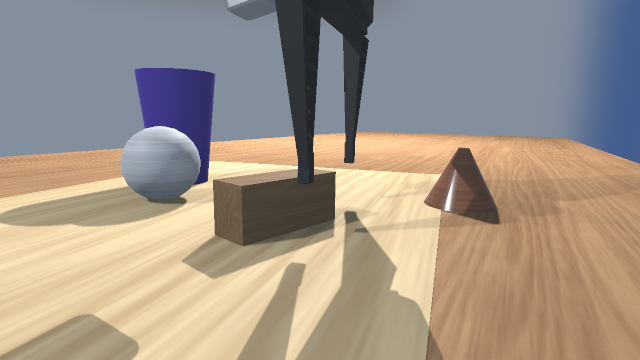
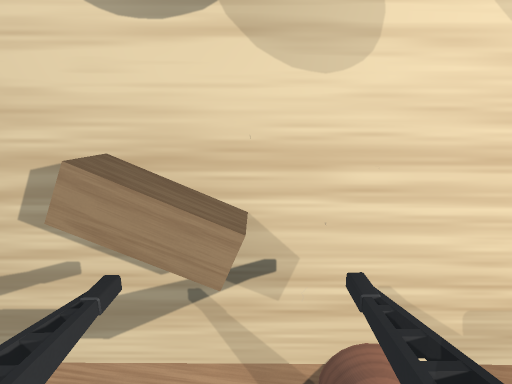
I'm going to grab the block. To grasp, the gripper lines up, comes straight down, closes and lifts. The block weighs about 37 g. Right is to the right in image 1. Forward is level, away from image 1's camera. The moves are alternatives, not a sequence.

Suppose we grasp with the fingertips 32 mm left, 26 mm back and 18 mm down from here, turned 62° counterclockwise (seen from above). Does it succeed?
Yes

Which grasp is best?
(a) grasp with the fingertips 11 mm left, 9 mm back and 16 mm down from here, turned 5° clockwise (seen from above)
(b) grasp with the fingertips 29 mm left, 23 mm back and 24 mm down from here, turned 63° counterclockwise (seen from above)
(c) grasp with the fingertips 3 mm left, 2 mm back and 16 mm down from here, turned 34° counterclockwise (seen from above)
(b)

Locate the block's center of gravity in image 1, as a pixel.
(279, 201)

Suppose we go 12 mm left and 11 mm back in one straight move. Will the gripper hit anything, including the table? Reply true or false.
false

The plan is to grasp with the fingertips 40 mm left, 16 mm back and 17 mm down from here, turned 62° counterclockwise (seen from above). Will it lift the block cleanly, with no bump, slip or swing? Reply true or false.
true

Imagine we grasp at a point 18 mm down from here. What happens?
A finger catches its edge, and pushes it aside.

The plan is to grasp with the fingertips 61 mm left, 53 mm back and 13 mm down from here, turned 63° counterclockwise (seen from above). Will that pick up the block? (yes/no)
no

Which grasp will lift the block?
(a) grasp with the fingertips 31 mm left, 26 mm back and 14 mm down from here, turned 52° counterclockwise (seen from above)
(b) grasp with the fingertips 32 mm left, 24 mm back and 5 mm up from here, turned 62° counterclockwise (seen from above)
(a)

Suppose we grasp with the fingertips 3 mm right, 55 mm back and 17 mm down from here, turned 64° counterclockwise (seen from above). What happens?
A finger hits the block on the way in.

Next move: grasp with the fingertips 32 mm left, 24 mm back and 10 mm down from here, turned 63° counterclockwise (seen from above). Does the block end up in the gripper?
Yes

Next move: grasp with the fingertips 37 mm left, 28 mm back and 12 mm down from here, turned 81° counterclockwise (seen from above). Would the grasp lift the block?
Yes
